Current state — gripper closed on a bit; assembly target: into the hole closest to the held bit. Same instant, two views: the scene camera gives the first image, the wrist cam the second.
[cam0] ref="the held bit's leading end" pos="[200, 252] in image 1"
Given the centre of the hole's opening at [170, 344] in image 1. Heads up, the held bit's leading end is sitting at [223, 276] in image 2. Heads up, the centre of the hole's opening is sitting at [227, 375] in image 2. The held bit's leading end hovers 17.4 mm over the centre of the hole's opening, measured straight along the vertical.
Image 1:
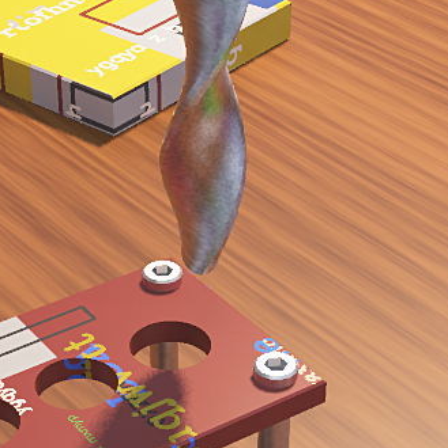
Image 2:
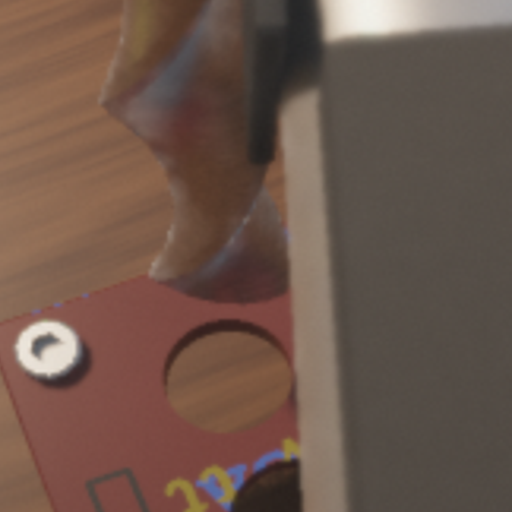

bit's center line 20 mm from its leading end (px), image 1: [203, 135]
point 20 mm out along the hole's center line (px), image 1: [168, 239]
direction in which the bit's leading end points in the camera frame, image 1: [0.04, 0.83, 0.56]
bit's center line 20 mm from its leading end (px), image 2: [204, 183]
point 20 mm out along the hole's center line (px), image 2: [215, 312]
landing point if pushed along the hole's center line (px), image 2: [232, 333]
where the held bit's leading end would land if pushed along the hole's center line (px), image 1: [200, 343]
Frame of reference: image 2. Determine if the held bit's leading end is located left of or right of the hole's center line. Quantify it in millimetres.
right, 1 mm
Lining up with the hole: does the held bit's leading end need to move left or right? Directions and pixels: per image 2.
left
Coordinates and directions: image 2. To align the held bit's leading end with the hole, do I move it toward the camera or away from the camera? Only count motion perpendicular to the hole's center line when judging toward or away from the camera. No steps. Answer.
toward
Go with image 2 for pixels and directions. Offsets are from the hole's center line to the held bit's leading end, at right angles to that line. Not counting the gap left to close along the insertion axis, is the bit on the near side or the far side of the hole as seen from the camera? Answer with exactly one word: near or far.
far
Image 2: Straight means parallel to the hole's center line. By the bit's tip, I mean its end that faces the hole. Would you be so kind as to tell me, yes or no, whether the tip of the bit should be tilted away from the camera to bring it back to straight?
Yes
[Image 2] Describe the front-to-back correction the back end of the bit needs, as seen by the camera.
Leaning toward the camera
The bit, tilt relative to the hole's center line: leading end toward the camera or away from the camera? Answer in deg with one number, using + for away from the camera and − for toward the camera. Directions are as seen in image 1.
-1
